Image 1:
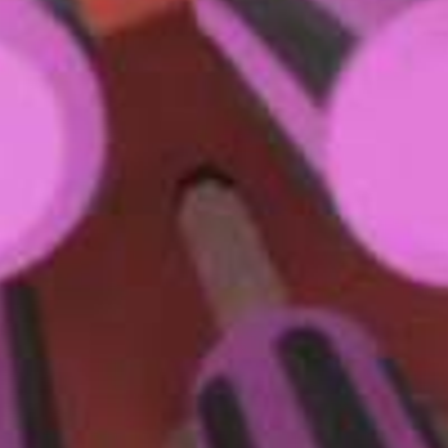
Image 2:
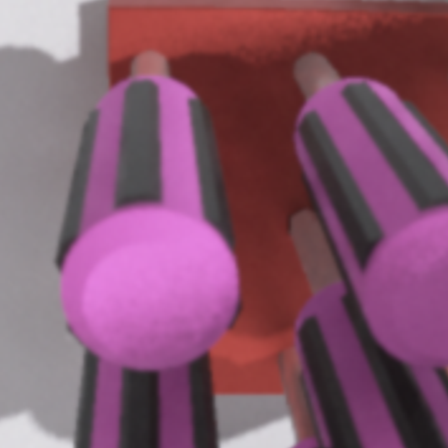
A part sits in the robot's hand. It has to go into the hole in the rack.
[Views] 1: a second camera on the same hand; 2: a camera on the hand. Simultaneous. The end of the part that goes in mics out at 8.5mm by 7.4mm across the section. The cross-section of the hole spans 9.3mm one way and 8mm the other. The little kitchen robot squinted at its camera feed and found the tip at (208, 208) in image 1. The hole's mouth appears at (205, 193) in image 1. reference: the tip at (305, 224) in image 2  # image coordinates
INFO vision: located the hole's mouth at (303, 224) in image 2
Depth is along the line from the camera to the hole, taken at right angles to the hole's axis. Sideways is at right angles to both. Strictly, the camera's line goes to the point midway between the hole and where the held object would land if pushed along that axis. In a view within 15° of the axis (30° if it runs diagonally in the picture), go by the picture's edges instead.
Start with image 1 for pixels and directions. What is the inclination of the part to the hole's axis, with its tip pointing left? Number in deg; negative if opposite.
-2
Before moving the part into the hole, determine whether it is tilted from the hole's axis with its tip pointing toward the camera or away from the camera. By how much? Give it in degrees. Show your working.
Tip at (208, 208)
50 mm back along its center line: (272, 358)
If it were straight, that would be at (275, 338)
The difference has a component of 17.0 px away from the camera
At about 8.13 px/mm, that's 17.0 / 8.13 = 2.1 mm
Its rear end leans asin(2.1 / 50) = 2° that way, so its tip points toward the camera
Answer: toward, 2°
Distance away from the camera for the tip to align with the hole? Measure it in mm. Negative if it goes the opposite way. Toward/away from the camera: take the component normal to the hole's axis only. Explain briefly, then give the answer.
Image 1: tip at (208, 208), hole at (205, 193)
Image 2: tip at (305, 224), hole at (303, 224)
Let g be the gap along the axis, d the offset away from image 1's camera, and s the offset to the right in image 1
s ≈ -0.6 mm
In image 1 it looks 1.9 mm out along the axis: 0.32 g + 0.95 d = 1.9
In image 2 it looks 0.2 mm out along the axis: 0.4 g - 0.91 d + 0.12 s = 0.2
Solving: g = 3.0 mm, d = 1.0 mm
Answer: -1.0
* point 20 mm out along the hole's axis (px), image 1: (228, 237)
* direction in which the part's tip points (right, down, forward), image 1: [0.01, -0.37, 0.93]
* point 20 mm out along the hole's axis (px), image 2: (315, 257)
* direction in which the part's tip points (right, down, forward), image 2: [0.01, -0.37, 0.93]
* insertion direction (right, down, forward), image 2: [0.01, -0.41, 0.91]
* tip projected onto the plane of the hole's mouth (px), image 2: (303, 219)
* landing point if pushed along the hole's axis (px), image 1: (205, 201)
